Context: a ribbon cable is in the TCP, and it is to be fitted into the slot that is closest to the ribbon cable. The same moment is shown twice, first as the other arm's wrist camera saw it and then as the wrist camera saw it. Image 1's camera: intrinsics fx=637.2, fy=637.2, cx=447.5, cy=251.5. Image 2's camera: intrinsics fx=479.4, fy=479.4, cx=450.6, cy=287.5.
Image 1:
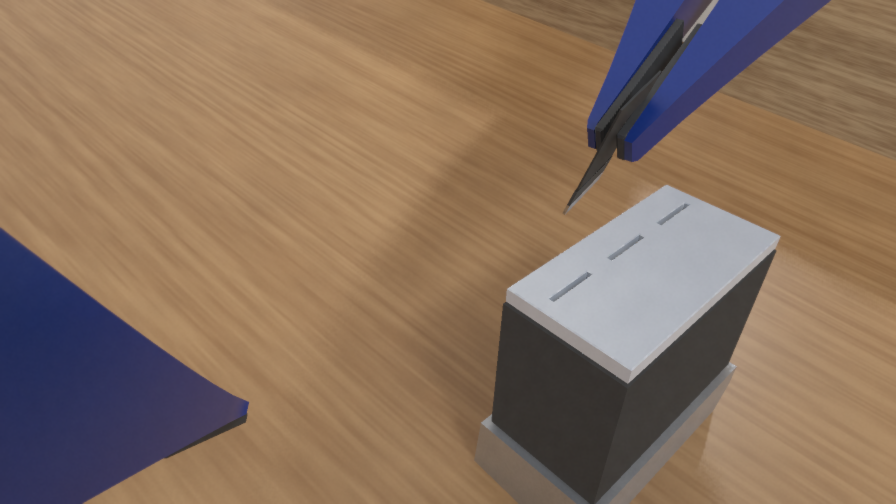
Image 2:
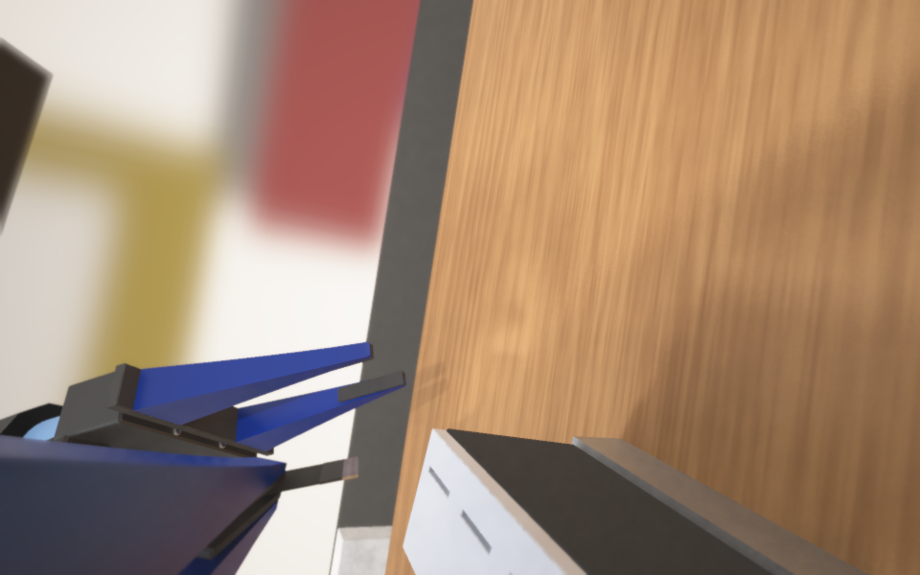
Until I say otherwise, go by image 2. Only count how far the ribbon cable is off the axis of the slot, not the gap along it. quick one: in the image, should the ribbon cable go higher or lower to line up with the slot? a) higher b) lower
b
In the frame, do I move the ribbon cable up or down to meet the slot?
down
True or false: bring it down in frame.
True
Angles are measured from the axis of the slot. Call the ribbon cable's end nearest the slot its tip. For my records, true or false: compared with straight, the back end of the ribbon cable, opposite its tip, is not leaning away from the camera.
False
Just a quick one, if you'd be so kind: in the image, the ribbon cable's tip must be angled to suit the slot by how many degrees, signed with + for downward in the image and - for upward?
+15.3°
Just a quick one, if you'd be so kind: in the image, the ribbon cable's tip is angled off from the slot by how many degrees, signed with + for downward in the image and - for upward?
-15.3°
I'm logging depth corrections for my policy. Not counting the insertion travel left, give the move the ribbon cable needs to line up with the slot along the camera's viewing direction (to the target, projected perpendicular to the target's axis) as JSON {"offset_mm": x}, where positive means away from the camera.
{"offset_mm": 4.1}
